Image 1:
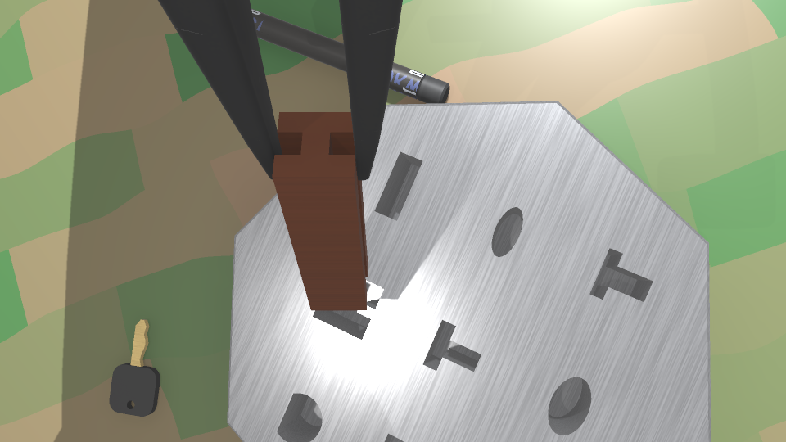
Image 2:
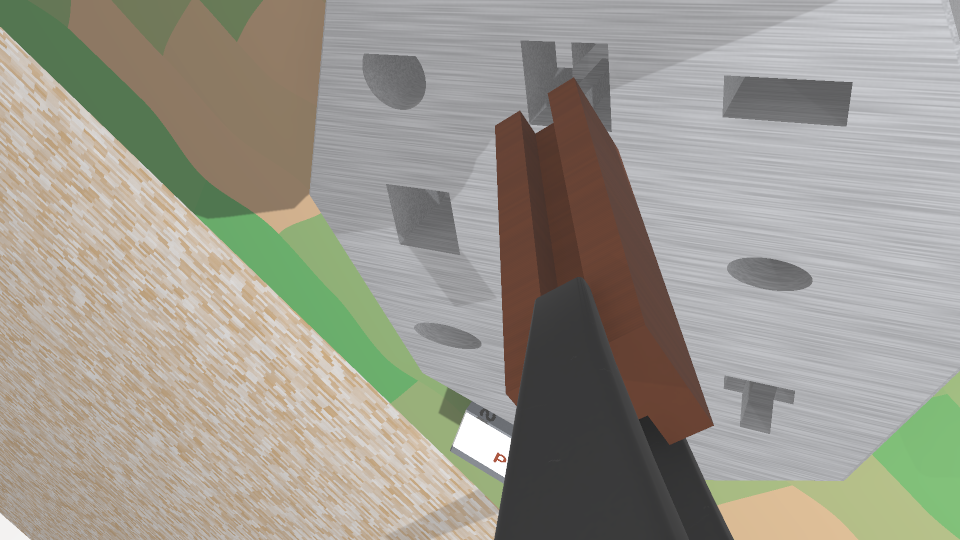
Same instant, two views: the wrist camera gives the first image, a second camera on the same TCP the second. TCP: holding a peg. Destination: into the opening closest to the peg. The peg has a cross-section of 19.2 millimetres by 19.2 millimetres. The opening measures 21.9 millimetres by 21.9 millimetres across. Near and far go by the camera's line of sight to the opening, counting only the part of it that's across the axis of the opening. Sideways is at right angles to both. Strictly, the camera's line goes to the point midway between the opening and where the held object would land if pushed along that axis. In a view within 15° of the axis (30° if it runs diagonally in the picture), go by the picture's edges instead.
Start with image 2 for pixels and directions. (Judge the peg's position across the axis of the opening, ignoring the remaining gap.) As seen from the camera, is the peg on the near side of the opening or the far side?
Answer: near

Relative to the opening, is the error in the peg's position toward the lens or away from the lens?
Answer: Toward the lens

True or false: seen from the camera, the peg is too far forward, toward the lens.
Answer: True

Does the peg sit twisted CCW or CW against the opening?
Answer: It sits twisted 26° CCW.

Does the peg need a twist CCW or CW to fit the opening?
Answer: It needs a 26° twist CW.

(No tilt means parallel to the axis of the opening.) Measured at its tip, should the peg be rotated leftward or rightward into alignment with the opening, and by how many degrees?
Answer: Rightward, 19°

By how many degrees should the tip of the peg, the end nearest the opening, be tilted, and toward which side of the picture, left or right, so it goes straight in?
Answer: 19° to the right

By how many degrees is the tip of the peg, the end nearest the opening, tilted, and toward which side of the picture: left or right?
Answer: 19° to the left

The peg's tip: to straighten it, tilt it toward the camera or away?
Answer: Toward, by 20°.

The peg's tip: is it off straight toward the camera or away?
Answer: Away, by 20°.

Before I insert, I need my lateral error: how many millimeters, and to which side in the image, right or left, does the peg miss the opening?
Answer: 6.2 mm, right

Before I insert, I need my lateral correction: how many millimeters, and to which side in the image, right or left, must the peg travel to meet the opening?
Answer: 6.2 mm, left
